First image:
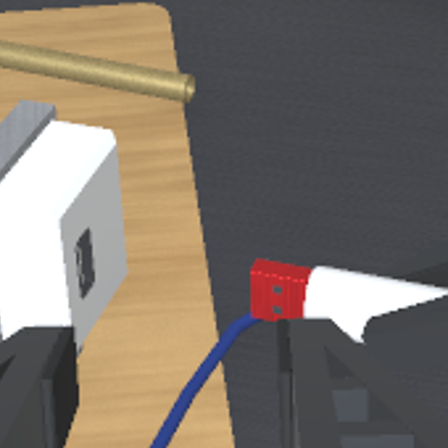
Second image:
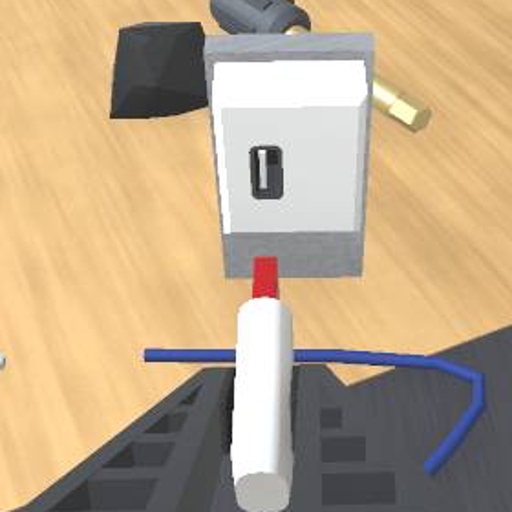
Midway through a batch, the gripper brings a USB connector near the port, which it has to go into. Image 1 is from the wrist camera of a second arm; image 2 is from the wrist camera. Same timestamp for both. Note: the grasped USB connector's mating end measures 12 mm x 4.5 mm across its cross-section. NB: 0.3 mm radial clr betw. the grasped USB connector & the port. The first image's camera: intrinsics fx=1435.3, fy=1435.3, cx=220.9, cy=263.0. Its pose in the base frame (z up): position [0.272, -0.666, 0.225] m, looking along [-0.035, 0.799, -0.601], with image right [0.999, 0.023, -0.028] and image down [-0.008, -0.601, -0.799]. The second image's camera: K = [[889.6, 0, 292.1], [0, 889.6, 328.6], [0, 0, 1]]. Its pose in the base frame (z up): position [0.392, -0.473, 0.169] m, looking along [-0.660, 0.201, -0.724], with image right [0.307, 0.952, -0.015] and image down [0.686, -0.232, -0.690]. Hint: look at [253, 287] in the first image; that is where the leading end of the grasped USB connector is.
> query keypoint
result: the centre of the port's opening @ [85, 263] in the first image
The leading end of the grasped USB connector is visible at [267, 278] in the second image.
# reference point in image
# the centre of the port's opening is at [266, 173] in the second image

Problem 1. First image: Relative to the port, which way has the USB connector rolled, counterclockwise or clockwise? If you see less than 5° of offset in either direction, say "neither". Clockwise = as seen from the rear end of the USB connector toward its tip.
neither

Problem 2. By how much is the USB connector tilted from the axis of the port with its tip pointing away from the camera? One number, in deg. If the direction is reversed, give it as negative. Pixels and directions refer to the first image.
0.0

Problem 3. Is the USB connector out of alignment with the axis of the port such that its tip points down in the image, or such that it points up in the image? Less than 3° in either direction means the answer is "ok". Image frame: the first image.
ok
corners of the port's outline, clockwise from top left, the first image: [87, 231], [92, 280], [82, 295], [77, 246]
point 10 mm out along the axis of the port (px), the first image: [130, 272]
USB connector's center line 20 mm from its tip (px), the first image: [350, 306]
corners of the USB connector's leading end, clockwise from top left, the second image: [253, 256], [277, 255], [280, 300], [258, 300]
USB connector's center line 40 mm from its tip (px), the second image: [263, 443]
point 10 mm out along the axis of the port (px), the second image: [265, 200]
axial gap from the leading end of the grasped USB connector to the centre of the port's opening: 36 mm
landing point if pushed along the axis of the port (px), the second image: [269, 168]
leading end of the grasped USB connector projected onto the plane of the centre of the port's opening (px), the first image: [86, 256]
